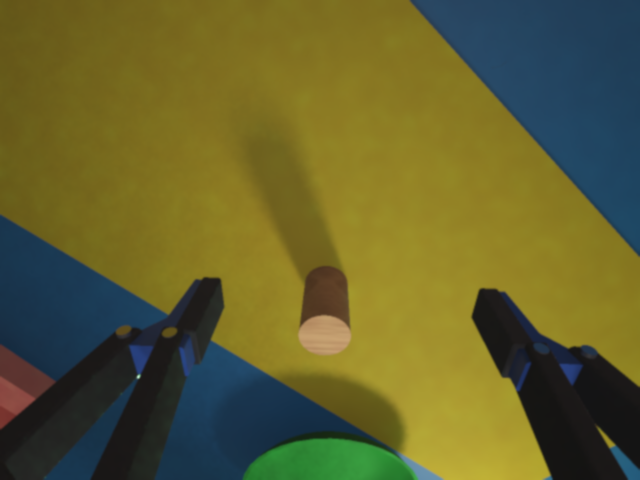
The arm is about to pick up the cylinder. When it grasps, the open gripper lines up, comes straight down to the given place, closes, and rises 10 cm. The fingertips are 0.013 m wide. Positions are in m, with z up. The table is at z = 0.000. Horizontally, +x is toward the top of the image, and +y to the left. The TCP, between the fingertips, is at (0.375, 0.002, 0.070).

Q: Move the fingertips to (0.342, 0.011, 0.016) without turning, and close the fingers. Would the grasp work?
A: Yes

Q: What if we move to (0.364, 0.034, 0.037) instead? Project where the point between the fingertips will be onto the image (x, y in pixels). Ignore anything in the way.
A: (282, 275)

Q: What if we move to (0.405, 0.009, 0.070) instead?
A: (333, 233)

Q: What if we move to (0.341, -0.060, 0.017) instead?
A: (448, 291)

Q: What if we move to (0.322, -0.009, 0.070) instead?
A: (367, 386)

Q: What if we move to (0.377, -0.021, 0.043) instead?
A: (394, 261)

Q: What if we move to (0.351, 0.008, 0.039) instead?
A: (332, 298)

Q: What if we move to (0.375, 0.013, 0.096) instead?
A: (320, 341)

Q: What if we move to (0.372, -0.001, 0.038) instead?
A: (352, 263)
